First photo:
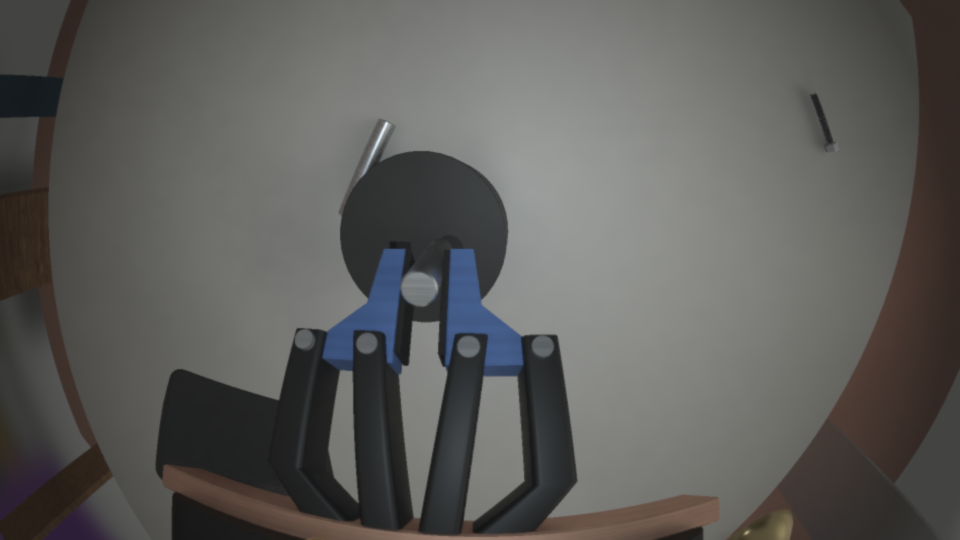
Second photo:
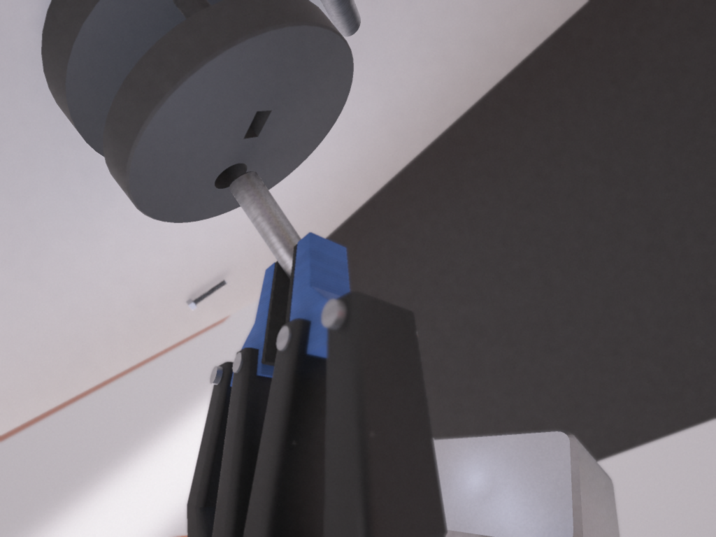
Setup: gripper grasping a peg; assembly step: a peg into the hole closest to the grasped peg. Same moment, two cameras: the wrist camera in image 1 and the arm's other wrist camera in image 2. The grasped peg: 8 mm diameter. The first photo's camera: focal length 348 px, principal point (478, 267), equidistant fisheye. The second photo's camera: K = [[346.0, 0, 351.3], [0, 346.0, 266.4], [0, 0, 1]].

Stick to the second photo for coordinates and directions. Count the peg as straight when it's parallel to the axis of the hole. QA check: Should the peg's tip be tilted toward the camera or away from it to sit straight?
The tip should be tilted 4° away from the camera.
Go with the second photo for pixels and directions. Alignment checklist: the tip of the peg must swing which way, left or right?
left
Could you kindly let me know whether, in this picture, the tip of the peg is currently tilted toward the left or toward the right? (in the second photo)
The tip is tilted toward the right.
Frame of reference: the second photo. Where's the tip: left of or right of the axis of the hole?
Right
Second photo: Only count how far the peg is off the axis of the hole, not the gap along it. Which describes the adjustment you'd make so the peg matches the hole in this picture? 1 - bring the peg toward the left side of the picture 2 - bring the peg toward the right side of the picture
1
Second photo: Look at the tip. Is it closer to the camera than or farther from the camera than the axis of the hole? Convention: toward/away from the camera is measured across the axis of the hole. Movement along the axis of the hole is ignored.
Closer
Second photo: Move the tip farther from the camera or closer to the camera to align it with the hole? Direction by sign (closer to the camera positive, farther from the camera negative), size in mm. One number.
-2
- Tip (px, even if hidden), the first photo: (440, 250)
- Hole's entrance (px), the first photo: (449, 249)
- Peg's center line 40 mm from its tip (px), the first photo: (421, 284)
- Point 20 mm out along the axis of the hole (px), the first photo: (436, 261)
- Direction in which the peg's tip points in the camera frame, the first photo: [0.00, -0.23, 0.97]
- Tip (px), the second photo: (242, 180)
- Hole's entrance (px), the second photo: (231, 176)
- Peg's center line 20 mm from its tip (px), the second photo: (287, 246)
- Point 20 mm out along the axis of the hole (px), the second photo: (279, 237)
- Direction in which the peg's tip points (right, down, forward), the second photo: [-0.56, -0.83, -0.02]
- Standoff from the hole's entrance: 3 mm
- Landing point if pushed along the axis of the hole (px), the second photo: (234, 170)
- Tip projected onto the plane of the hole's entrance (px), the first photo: (442, 248)
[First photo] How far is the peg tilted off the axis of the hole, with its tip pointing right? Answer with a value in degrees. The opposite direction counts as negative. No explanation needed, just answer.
-6
